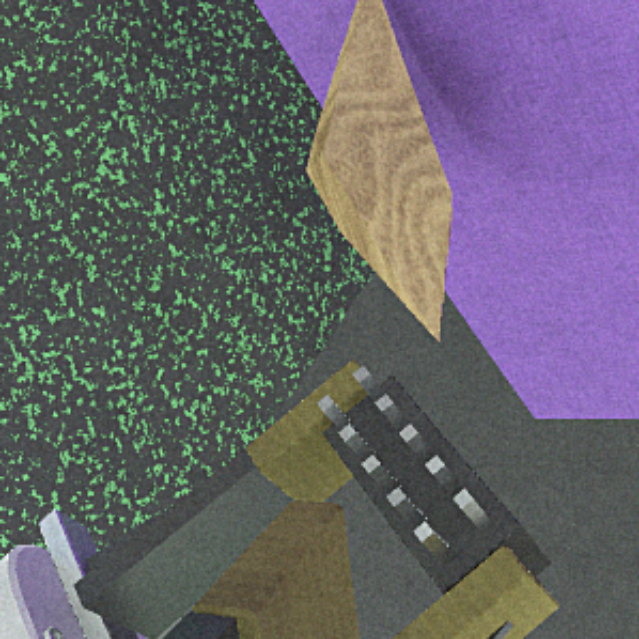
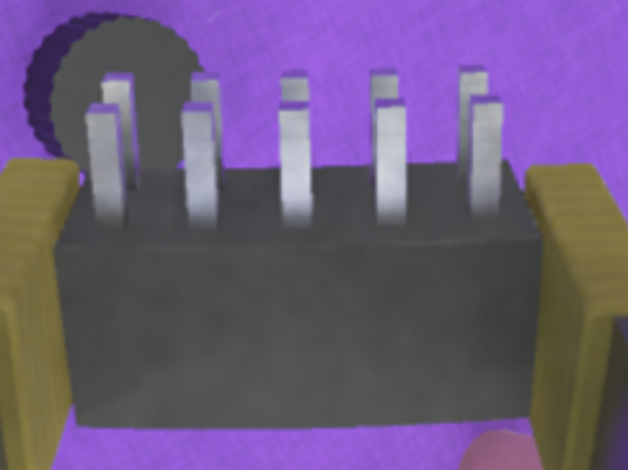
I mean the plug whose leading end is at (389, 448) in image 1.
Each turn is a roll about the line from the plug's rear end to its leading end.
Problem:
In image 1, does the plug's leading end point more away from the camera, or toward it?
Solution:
toward
